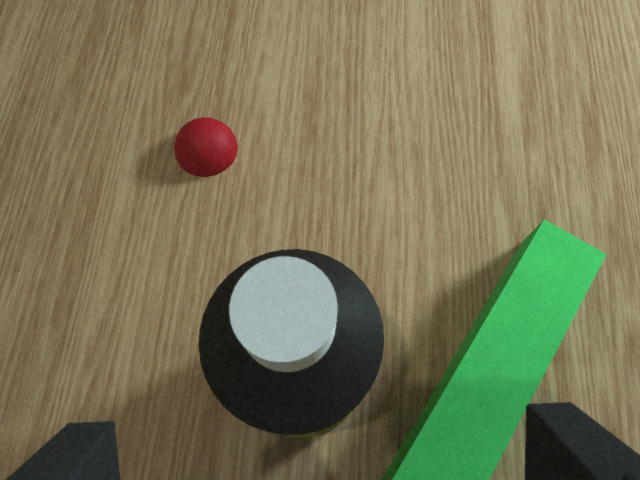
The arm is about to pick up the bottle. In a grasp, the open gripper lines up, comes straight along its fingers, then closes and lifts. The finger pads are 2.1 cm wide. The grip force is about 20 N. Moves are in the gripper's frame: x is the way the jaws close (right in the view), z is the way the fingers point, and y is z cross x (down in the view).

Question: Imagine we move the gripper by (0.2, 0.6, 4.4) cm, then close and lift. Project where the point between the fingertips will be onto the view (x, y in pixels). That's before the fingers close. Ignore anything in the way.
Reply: (328, 395)

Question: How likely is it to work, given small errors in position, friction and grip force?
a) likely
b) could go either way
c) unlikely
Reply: c
